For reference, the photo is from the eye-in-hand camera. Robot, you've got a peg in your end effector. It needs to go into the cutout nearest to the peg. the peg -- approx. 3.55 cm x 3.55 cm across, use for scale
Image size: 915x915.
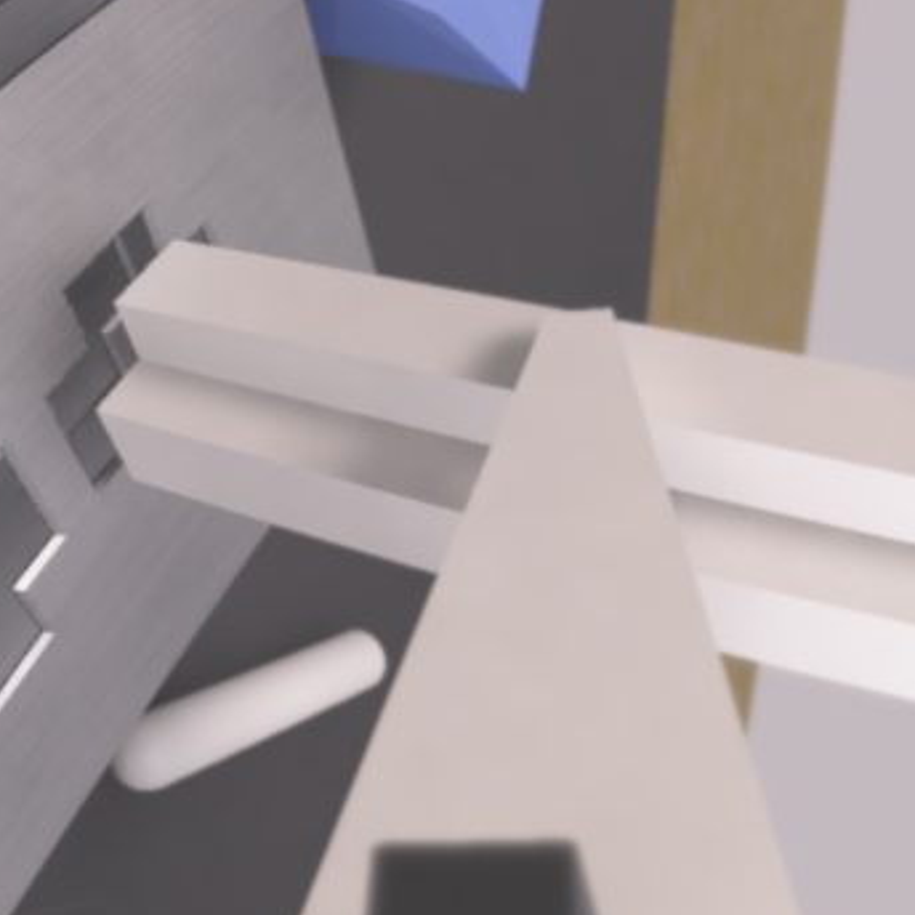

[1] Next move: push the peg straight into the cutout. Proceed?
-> Yes. It's lined up and straight, so push it straight in.
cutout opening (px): (152, 353)
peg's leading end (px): (183, 362)
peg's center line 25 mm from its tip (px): (319, 395)
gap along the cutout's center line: 6.4 mm
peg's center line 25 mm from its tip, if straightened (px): (318, 395)
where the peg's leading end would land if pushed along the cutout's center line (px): (152, 354)
